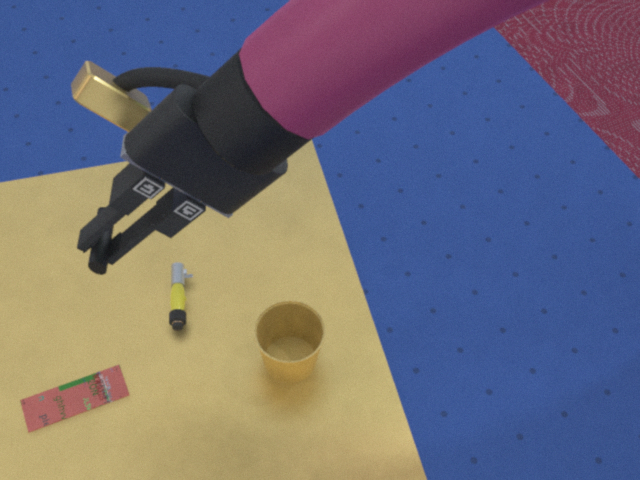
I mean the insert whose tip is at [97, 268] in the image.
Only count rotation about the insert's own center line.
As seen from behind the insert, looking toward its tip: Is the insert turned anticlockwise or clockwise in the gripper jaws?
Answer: Anticlockwise

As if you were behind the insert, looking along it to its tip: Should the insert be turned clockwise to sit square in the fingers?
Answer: Yes
